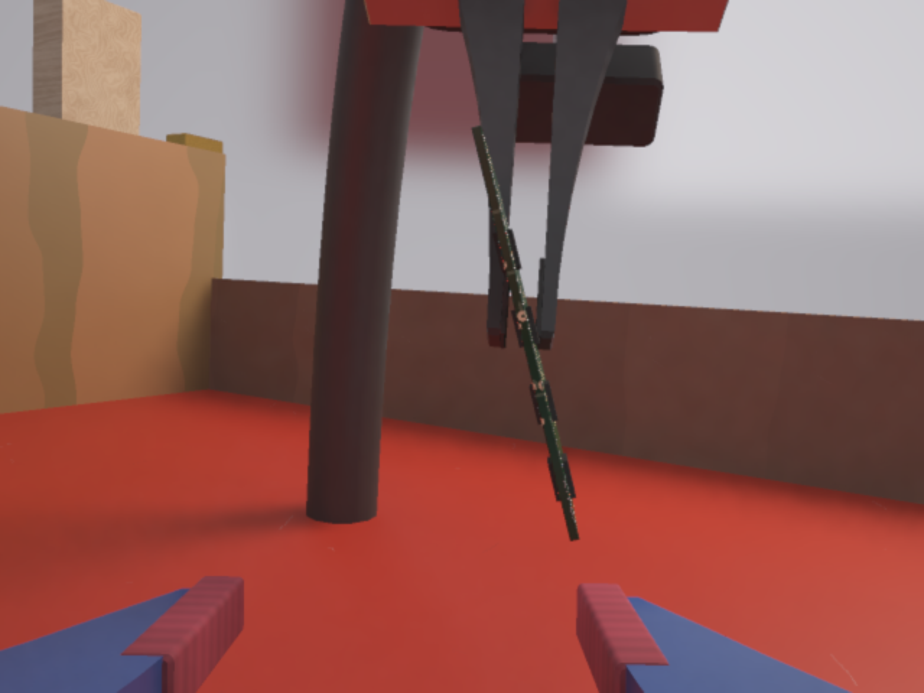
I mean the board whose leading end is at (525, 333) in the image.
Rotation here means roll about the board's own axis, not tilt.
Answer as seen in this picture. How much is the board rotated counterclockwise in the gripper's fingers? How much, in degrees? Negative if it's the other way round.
16.8
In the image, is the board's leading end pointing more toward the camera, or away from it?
Toward
